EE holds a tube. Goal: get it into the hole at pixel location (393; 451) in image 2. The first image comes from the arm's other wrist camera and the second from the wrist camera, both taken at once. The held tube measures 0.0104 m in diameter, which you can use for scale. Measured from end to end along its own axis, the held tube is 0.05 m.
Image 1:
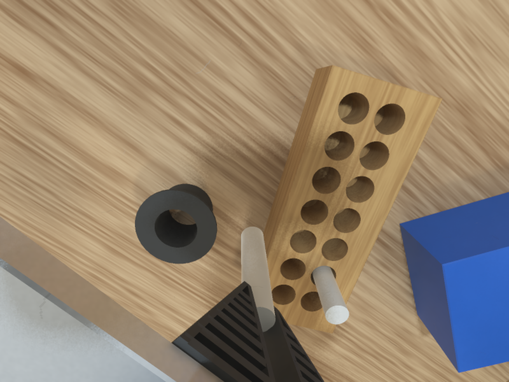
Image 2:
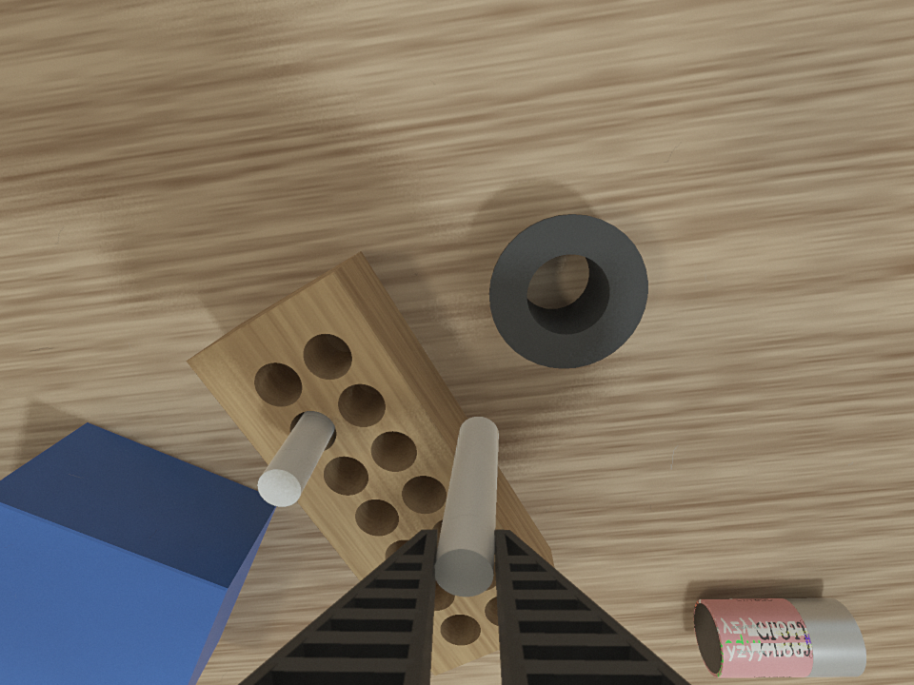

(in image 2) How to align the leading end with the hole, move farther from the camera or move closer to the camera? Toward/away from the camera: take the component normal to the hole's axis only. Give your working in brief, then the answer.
Image 2: leading end at [479, 432], hole at [393, 451]
Image 1: leading end at [252, 235], hole at [303, 241]
Let g be the gap along the axis, d the offset away from image 2's camera, and s the offset to the right in image 2
s ≈ 22.6 mm
In image 2 it looks -10.4 mm out along the axis: 0.53 g + 0.84 d - 0.12 s = -10.4
In image 1 it looks -9.2 mm out along the axis: 0.51 g - 0.27 d - 0.82 s = -9.2
Solving: g = 10.1 mm, d = -15.5 mm
Answer: Farther

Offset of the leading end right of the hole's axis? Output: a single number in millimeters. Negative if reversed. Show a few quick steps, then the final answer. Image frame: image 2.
Leading end at [479, 432], hole at [393, 451]
Gap along the axis ≈ 10.0 mm
Pushed straight in, it lands at [478, 415]
Its miss has a component of 78.9 px right
Scale that way ≈ 3.49 px/mm
Offset = 78.9 / 3.49 = 22.6 mm
Answer: 22.6

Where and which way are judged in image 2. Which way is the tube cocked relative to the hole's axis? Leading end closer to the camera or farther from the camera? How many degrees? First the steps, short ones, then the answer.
Leading end at [479, 432]
50 mm back along its center line: [463, 573]
If it were straight, that would be at [481, 573]
The difference has a component of 2.9 px farther from the camera
At about 4.64 px/mm, that's 2.9 / 4.64 = 0.6 mm
Its rear end leans asin(0.6 / 50) = 1° that way, so its leading end points closer to the camera
Answer: 1° closer

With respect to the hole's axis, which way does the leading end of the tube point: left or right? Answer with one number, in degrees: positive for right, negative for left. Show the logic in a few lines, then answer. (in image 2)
Leading end at [479, 432]
50 mm back along its center line: [463, 573]
If it were straight, that would be at [481, 573]
The difference has a component of 17.9 px left
At about 5.76 px/mm, that's 17.9 / 5.76 = 3.1 mm
Its rear end leans asin(3.1 / 50) = 4° that way, so its leading end points right
Answer: 4
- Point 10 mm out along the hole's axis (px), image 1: [306, 252]
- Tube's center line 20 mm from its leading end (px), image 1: [254, 261]
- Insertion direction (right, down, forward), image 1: [0.00, -0.33, 0.94]
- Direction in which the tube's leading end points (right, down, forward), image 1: [-0.04, -0.37, 0.93]
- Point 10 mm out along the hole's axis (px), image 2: [388, 470]
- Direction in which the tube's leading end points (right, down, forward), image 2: [0.09, -0.33, 0.94]
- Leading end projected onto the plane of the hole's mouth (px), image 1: [252, 225]

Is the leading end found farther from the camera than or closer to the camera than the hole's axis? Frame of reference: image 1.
Closer

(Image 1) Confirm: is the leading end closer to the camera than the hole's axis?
Yes
